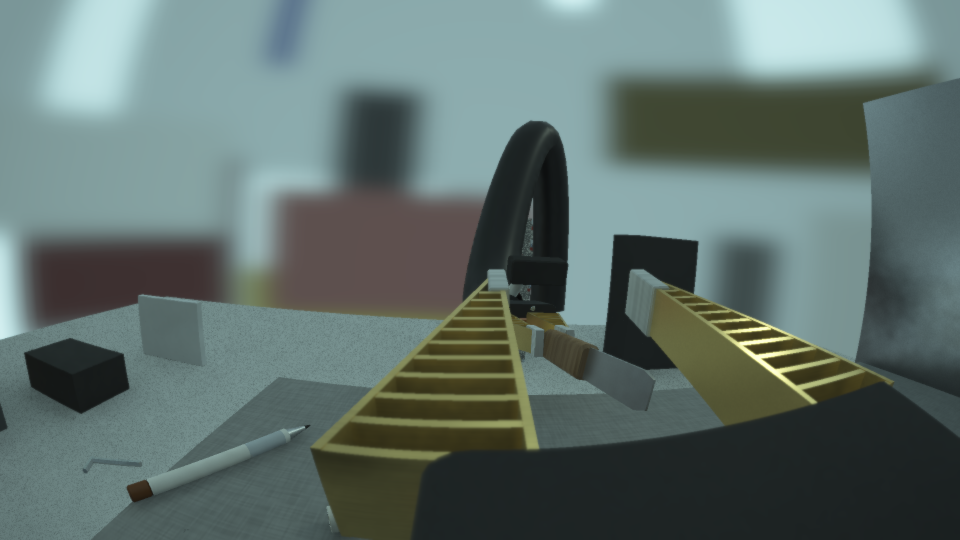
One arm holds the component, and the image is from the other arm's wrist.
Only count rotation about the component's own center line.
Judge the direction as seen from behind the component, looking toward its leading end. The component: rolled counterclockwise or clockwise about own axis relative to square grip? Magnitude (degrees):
counterclockwise, 10.6 degrees
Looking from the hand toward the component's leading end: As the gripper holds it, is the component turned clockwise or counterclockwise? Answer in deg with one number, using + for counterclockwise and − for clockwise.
10.6
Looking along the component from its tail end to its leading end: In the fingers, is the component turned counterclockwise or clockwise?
counterclockwise
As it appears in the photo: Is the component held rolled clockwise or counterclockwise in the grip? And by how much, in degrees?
clockwise, 10.6 degrees
